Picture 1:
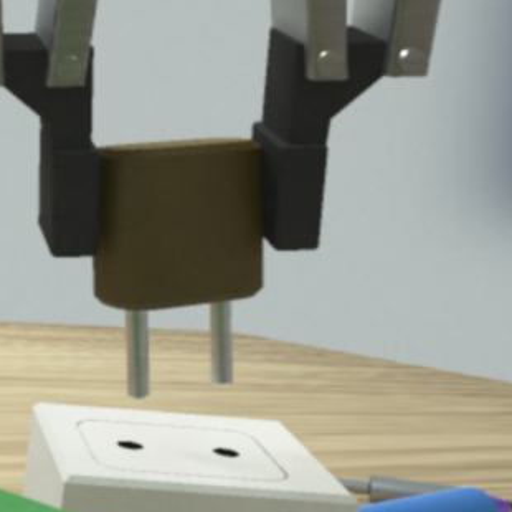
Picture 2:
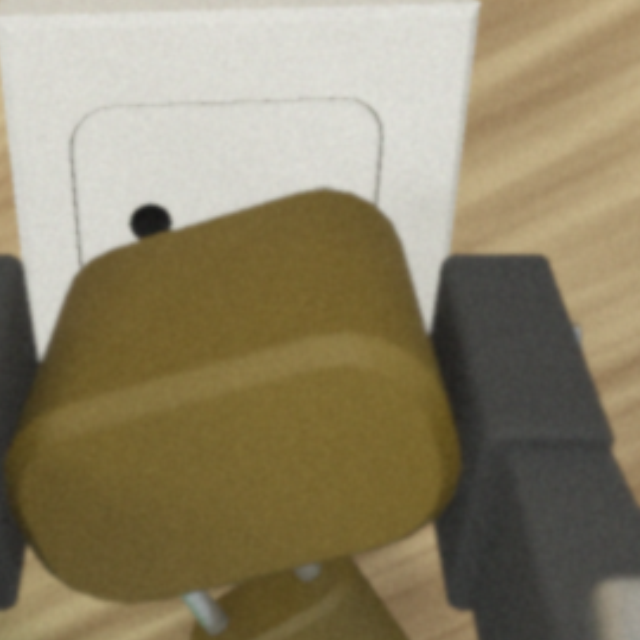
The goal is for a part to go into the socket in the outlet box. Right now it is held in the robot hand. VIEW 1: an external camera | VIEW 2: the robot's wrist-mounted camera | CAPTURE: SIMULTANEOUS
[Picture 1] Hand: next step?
Tilt the part's back end 9 degrees to the right, pivoting on its tip. Turn it 19 degrees clockwise, as seen from its back end. Move the part 1 mm to the right and 4 mm nearer to the camera. Then slide it straight in.
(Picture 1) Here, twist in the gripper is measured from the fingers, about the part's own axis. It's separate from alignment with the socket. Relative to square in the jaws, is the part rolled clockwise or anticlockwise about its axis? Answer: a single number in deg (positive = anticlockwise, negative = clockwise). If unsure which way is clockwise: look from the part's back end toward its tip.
19
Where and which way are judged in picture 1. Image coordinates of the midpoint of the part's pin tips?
[180, 390]
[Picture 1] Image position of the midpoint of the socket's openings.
[178, 448]
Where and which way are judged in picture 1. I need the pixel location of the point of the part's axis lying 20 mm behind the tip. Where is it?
[178, 289]
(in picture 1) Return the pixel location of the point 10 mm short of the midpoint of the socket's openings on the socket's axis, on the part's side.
[184, 399]
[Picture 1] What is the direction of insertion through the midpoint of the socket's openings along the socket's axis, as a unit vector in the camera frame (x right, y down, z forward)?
[-0.09, 0.98, 0.17]
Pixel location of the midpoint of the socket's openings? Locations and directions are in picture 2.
[228, 219]
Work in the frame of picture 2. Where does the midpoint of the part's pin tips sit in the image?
[241, 226]
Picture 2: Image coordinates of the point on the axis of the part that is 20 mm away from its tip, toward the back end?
[237, 309]
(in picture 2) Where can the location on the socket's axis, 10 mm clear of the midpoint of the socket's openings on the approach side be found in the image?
[238, 257]
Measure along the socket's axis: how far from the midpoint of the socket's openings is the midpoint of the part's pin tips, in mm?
11 mm
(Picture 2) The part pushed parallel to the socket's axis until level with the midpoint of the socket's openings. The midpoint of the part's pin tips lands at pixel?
[230, 187]
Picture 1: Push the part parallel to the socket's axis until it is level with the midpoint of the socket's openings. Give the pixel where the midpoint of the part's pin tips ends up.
[174, 441]
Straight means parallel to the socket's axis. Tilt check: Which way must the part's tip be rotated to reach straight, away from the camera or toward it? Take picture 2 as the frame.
The tip must be rotated 5° toward the camera.
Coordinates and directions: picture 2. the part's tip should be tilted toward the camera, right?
yes
